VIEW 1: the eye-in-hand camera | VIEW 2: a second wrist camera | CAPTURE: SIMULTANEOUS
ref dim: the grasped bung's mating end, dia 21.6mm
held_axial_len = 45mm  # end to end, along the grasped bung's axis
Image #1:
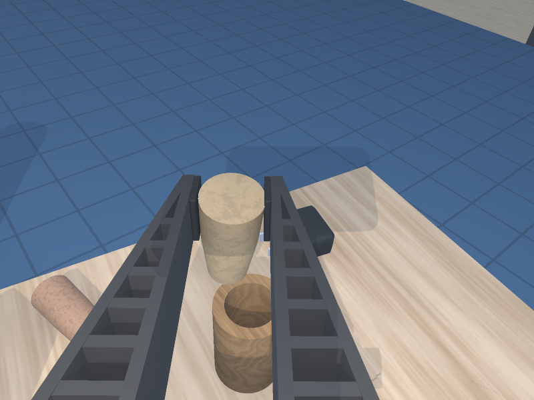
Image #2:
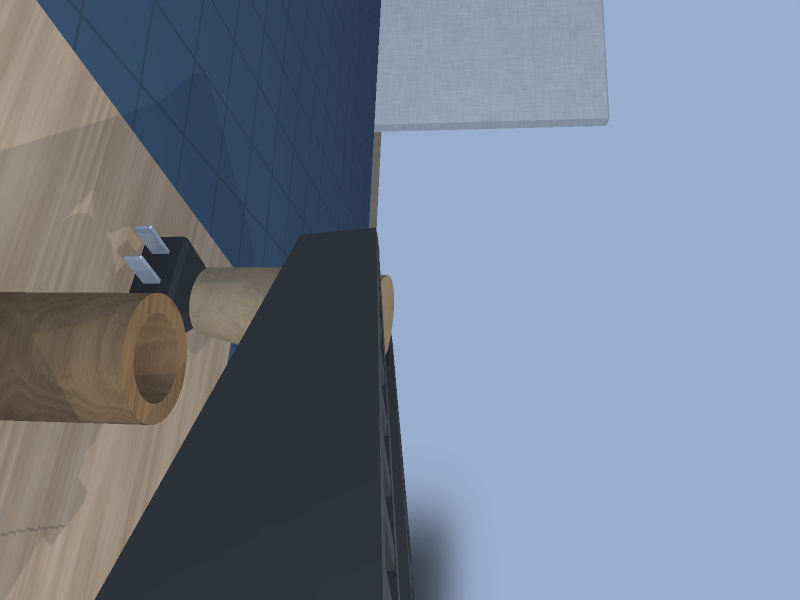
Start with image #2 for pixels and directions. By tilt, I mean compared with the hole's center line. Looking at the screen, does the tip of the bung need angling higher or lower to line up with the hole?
Lower
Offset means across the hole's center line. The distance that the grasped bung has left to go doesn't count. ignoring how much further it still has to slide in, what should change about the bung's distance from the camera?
make it closer
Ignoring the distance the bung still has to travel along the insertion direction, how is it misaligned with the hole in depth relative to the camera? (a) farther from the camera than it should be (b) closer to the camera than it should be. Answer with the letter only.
a
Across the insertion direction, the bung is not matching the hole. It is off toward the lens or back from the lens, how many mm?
Back from the lens, 1.2 mm.
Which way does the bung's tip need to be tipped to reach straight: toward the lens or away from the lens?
Toward the lens, by 4°.
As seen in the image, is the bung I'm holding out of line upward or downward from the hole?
upward
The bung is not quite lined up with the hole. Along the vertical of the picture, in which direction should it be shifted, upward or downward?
Downward
